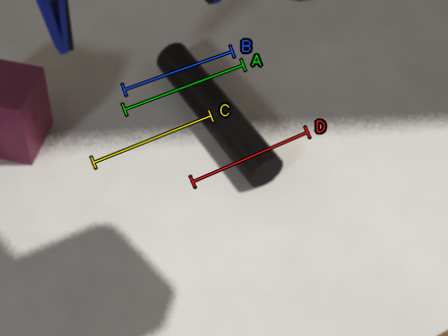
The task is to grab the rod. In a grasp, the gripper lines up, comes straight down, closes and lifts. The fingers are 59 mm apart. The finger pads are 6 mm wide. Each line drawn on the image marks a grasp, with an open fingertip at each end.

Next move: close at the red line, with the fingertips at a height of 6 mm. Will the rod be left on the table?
No.
